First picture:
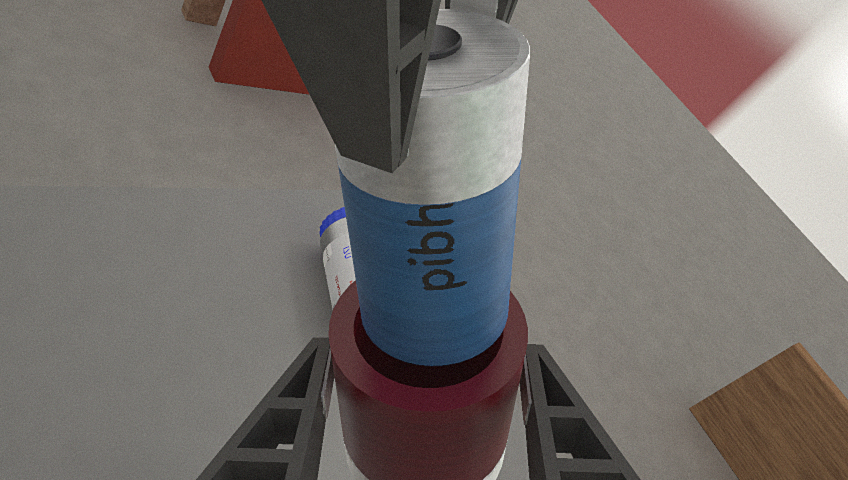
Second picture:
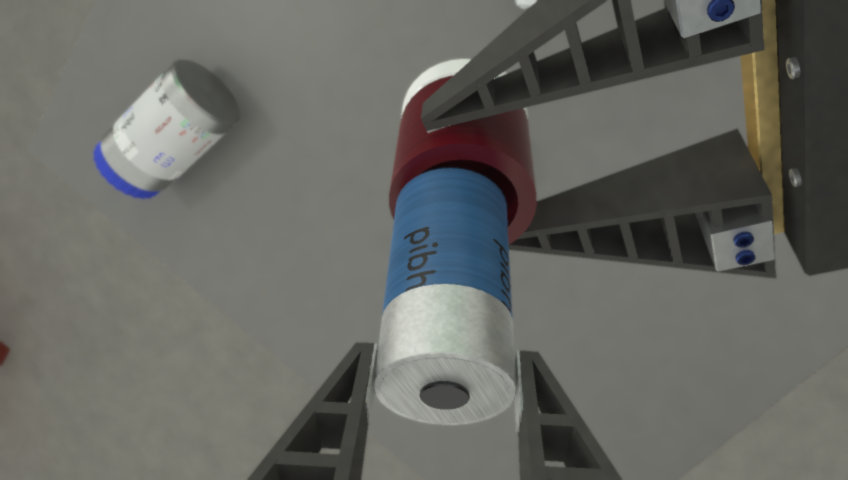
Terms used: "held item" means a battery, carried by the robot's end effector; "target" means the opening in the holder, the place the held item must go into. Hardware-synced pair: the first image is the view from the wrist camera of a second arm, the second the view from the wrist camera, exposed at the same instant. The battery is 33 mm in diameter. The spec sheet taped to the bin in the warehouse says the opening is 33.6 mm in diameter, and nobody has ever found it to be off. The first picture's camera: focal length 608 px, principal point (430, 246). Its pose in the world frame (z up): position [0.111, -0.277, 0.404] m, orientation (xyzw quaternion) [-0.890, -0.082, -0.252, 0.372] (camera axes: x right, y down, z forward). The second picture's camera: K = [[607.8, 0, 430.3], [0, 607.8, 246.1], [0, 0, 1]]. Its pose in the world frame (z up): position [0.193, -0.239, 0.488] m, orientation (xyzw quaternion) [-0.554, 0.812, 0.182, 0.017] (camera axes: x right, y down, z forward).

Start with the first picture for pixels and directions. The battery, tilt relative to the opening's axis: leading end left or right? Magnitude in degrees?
3° right
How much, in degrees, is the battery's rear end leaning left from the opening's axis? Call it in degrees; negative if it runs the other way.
3
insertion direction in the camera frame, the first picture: [-0.02, 0.73, 0.68]
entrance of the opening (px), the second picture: (462, 204)
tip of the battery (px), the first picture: (434, 307)
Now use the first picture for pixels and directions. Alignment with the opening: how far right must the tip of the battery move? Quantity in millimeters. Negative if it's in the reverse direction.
-1.2
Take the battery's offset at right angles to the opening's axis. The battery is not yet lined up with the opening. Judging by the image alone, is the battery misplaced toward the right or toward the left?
Toward the right
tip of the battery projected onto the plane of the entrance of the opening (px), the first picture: (434, 314)
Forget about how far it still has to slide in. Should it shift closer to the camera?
Yes
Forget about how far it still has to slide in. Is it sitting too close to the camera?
No
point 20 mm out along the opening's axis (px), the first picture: (430, 260)
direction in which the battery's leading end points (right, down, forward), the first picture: [0.03, 0.75, 0.66]
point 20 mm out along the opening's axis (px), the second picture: (461, 251)
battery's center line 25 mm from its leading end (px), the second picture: (448, 273)
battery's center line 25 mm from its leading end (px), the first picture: (431, 221)
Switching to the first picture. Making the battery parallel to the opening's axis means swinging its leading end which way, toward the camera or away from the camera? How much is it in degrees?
1° away
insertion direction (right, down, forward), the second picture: [0.05, -0.70, 0.72]
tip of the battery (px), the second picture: (451, 209)
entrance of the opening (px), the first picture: (428, 324)
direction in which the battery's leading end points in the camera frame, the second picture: [0.05, -0.73, 0.68]
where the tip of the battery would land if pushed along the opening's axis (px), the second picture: (451, 204)
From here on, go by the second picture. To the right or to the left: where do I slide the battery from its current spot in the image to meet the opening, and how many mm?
To the right, 3.3 mm
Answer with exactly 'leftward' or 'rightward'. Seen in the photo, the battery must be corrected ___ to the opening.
rightward
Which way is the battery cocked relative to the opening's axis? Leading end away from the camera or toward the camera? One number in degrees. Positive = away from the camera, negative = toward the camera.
-3
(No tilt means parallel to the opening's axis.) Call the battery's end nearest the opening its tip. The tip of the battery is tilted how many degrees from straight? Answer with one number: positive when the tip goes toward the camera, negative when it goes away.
+3°
